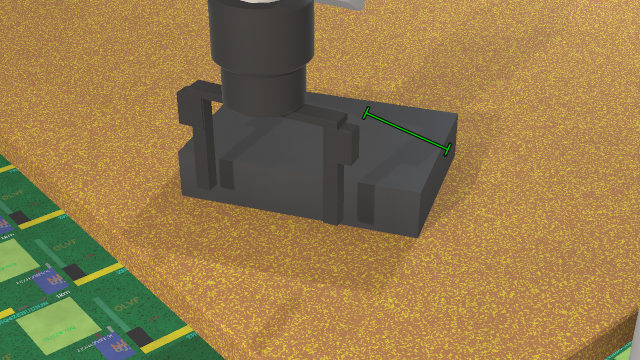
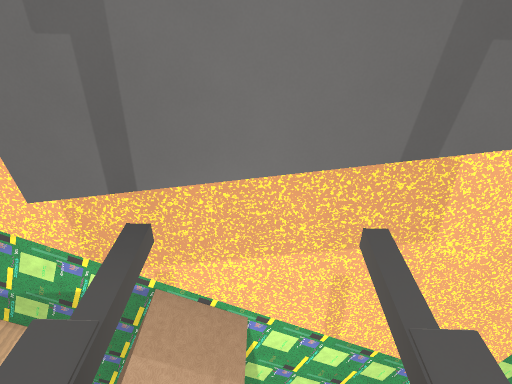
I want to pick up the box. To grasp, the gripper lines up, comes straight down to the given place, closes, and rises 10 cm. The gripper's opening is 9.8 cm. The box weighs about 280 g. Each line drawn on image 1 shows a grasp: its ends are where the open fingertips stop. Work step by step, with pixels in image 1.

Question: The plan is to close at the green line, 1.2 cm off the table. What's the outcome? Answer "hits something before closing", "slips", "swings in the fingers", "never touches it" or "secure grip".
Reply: Open fingertips: (366, 112) and (447, 149)
Way in: a finger hits the box at (453, 118).
Answer: hits something before closing
